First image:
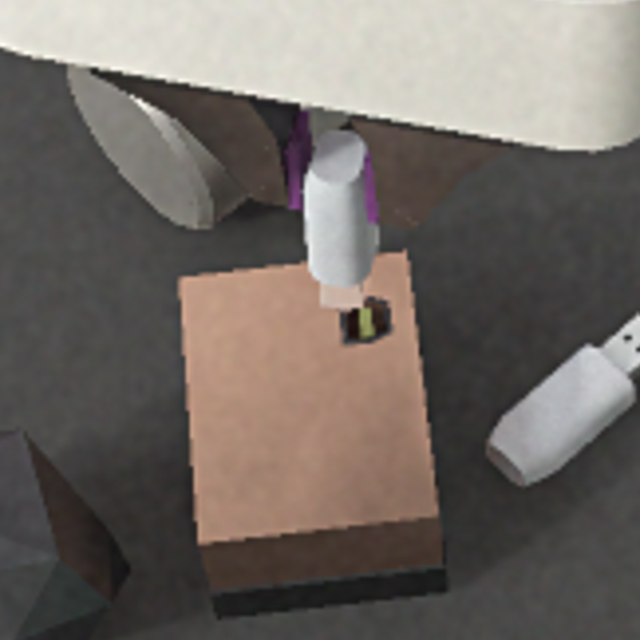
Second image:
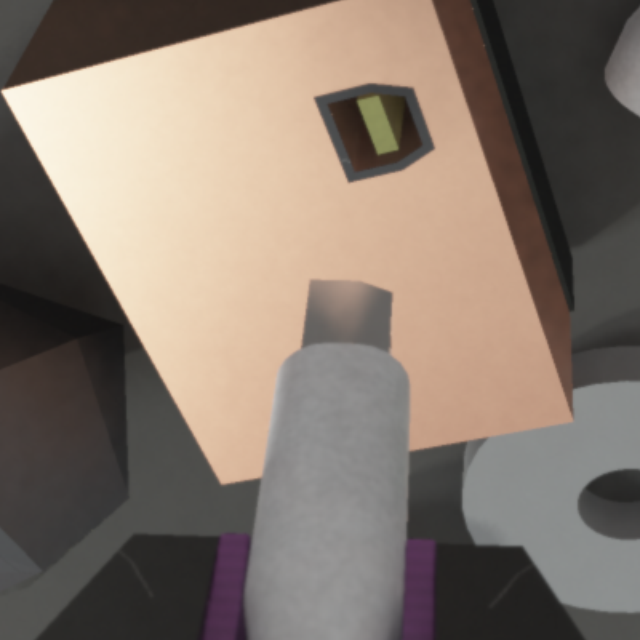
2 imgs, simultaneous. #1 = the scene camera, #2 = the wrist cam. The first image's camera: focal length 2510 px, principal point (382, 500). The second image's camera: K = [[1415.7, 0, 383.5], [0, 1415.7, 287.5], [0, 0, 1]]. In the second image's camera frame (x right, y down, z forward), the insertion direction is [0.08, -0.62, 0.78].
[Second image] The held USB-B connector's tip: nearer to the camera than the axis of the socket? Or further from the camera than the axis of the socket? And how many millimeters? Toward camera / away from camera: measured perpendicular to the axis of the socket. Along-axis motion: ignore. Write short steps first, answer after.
The second image: tip at (351, 314), socket at (377, 129)
The first image: tip at (346, 291), socket at (365, 319)
Let g be the gap along the axis, d the offset away from the second image's camera, and s the offset to the right in the second image
s ≈ 0.3 mm
In the second image it looks 16.6 mm out along the axis: 0.54 g + 0.84 d = 16.6
In the first image it looks 5.4 mm out along the axis: 0.53 g - 0.76 d - 0.38 s = 5.4
Solving: g = 20.2 mm, d = 6.8 mm
So: Further, 6.8 mm

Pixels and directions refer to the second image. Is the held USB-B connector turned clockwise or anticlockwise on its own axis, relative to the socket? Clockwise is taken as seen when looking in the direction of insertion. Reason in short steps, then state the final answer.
Across its tip, its midline runs from (311, 313) to (392, 315)
Matched to the socket, that would run from (313, 323) to (390, 305)
So it's rolled about 19° clockwise
So: Clockwise

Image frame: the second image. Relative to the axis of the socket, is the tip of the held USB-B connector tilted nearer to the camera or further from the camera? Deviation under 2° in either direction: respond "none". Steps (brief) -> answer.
If it were straight, the held USB-B connector would be seen about 40° from end-on
It's seen about 39° from end-on
Its rear end leans 40 - 39 = 1° nearer to the camera, so its tip points further from the camera
So: none

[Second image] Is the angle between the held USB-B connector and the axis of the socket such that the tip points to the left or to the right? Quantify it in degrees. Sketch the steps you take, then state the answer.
Tip at (351, 314)
30 mm back along its center line: (328, 572)
If it were straight, that would be at (311, 575)
The difference has a component of 16.4 px to the right
At about 13.72 px/mm, that's 16.4 / 13.72 = 1.2 mm
Its rear end leans asin(1.2 / 30) = 2° that way, so its tip points to the left
So: Left, 2°
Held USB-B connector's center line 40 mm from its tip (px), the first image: (338, 160)
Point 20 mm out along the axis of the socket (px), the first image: (358, 261)
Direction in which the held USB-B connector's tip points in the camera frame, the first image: [0.02, 0.47, 0.88]
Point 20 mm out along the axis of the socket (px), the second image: (358, 253)
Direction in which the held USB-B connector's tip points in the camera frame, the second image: [0.04, -0.61, 0.79]
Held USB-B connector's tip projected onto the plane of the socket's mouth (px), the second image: (371, 186)
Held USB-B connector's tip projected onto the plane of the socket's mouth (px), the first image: (354, 349)
